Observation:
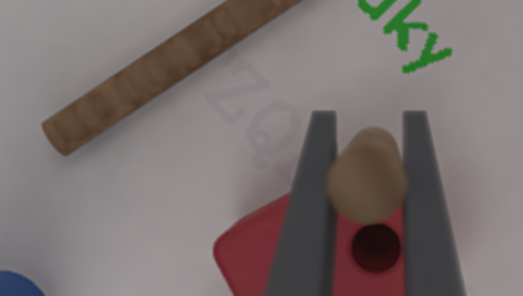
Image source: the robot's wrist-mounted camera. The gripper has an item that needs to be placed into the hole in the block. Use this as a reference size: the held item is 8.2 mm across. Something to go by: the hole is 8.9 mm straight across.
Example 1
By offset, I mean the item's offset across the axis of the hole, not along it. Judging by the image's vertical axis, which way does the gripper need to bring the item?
Down
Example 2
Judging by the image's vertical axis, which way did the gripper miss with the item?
Up
